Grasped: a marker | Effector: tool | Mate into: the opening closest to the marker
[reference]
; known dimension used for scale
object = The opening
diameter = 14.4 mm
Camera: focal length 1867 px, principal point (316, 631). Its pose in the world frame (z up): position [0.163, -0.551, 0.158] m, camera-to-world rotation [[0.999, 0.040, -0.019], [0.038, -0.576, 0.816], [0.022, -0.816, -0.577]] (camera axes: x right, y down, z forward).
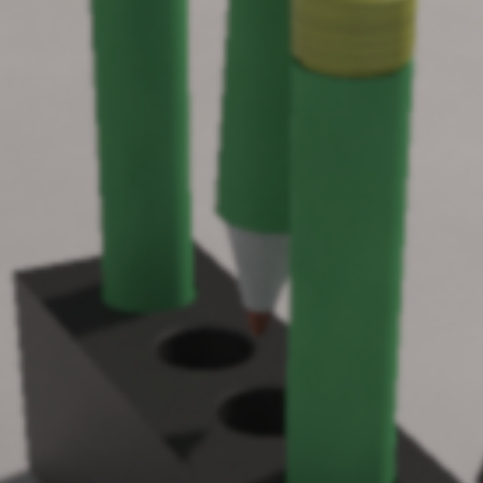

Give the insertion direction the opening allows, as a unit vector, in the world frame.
[0.00, 0.00, -1.00]
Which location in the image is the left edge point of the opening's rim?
(215, 409)
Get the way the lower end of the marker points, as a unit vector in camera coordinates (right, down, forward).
[-0.09, 0.82, 0.57]
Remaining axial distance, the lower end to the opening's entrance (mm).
11.4 mm
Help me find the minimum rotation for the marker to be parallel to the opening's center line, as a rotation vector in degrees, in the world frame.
[1, -4, 0]
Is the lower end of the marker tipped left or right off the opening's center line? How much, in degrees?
4 degrees left
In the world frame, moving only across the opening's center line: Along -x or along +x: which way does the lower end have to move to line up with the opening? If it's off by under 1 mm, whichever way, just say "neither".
+x
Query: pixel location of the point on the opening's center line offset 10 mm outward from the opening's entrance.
(268, 343)
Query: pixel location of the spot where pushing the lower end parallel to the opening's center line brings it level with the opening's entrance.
(257, 410)
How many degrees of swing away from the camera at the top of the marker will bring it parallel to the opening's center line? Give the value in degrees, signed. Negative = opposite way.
0
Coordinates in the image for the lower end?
(257, 334)
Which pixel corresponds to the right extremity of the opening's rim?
(320, 410)
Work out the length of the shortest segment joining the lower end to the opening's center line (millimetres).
1.5
